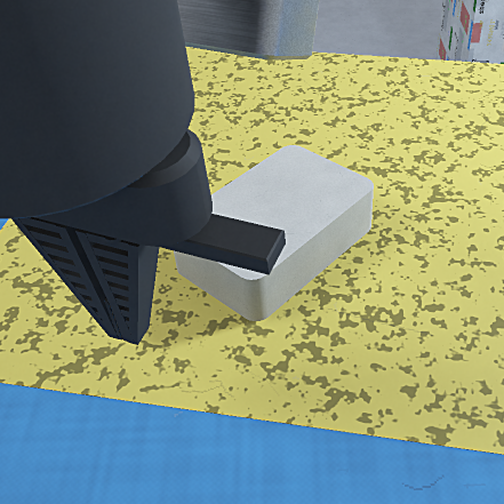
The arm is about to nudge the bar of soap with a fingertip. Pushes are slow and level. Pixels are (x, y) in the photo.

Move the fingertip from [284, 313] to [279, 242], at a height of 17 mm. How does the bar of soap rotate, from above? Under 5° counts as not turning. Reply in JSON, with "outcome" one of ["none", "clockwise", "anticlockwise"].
{"outcome": "clockwise"}
